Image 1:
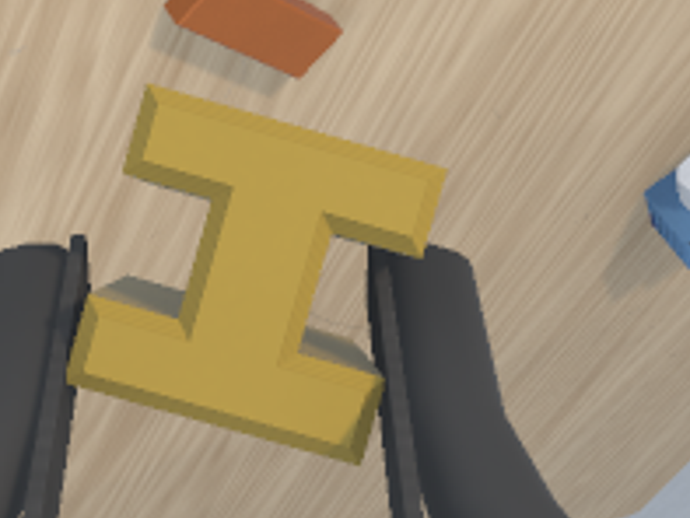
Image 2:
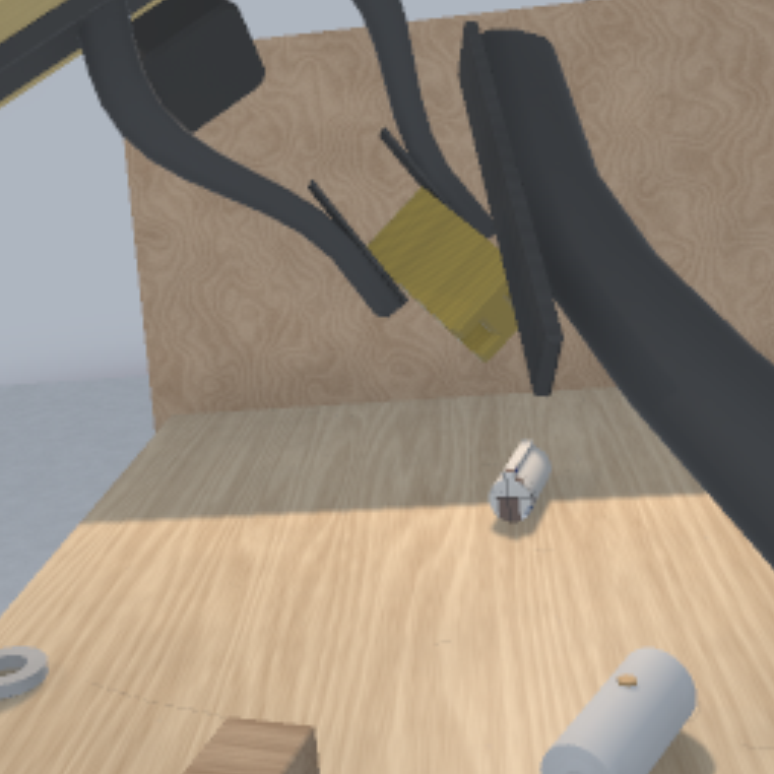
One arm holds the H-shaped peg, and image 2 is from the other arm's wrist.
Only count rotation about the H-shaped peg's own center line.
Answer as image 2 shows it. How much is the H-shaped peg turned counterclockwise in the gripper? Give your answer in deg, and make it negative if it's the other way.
16

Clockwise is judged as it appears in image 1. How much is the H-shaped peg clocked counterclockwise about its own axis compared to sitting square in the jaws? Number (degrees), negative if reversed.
-16

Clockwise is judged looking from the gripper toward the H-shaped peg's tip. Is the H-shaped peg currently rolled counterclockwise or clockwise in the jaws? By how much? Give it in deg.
Clockwise, 16°

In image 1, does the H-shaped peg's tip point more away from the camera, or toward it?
Away

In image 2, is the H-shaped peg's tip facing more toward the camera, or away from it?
Toward

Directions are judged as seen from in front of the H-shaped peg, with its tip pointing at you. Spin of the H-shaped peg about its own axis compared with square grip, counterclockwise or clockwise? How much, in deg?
Counterclockwise, 16°
